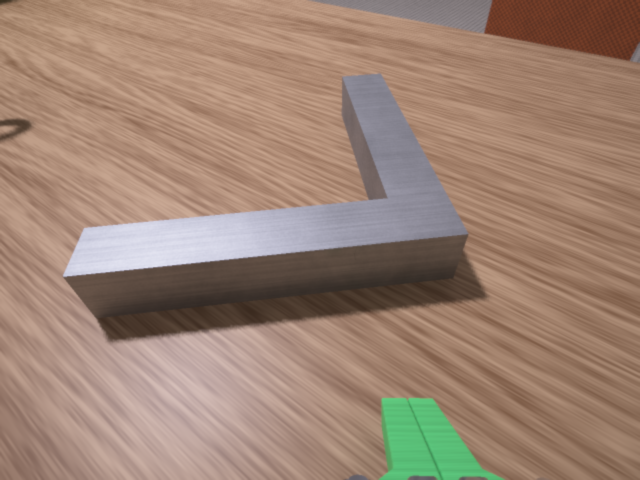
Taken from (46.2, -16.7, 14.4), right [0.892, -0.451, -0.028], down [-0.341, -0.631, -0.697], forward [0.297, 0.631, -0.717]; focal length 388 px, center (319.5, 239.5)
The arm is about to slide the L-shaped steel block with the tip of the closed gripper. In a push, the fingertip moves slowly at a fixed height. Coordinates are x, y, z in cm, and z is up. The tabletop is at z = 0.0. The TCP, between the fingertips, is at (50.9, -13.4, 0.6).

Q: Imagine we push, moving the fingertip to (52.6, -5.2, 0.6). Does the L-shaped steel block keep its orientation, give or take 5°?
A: Yes.
